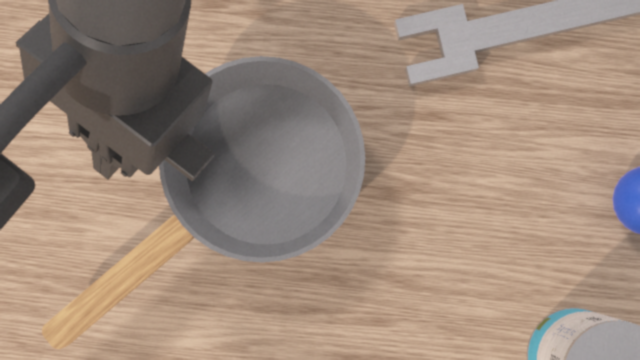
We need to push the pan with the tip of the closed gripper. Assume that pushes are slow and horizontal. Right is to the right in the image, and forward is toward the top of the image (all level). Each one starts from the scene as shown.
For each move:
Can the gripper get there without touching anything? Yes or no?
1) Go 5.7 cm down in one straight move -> Yes
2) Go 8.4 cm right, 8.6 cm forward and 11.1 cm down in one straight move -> No
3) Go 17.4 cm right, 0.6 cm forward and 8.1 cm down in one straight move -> No
